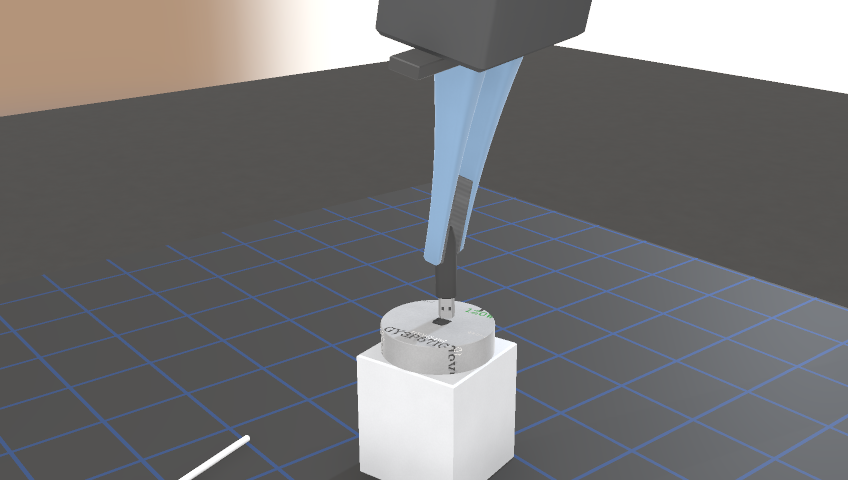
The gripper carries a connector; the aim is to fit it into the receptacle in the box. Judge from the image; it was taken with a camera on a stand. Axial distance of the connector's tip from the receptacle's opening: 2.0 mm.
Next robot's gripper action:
Tilt the connector's upper end 3° farther from the camera, pivoting on its tip. Turn it 31° clockwise, as seen from its upper end. Shift the connector 2.8 mm left and 3.3 mm closer to the camera. Then guide it straight in.

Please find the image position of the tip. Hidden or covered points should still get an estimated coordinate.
(446, 315)

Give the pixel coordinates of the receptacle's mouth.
(441, 321)

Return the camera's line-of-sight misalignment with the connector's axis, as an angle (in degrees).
63°

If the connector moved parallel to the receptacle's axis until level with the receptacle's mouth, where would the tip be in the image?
(446, 319)
